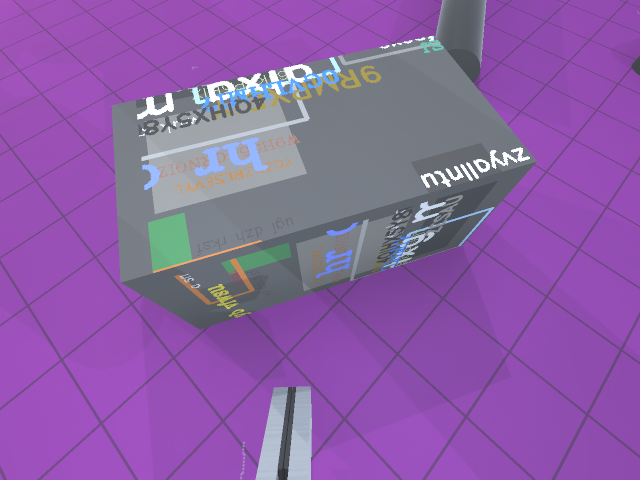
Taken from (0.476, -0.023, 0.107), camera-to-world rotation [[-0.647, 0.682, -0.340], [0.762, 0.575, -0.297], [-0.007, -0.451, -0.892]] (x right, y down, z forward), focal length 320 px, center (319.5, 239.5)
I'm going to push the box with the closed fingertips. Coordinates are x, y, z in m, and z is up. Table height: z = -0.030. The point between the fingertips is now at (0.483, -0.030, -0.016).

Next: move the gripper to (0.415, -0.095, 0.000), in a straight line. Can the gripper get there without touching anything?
No

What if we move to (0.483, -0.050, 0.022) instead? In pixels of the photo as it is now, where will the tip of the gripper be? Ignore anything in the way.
(224, 348)

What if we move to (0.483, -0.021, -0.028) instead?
(314, 422)
